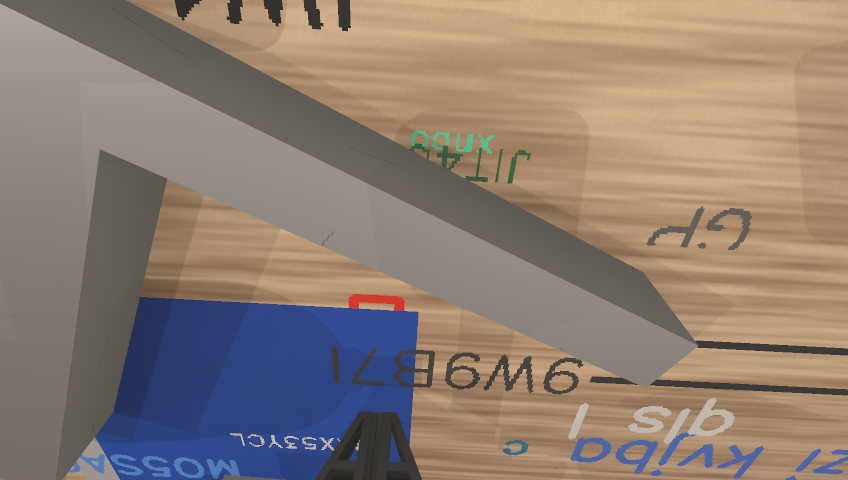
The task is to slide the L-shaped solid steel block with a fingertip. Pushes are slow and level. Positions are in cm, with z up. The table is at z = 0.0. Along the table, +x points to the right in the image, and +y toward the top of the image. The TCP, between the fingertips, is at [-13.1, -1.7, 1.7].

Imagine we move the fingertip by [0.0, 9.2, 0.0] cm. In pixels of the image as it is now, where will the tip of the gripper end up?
[346, 33]

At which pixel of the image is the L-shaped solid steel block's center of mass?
[235, 266]

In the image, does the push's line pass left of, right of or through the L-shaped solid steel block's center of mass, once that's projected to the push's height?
Right of it

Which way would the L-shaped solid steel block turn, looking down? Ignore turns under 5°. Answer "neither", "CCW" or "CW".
CCW

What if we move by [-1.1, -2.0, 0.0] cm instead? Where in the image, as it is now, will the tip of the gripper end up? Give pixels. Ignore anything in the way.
[345, 459]
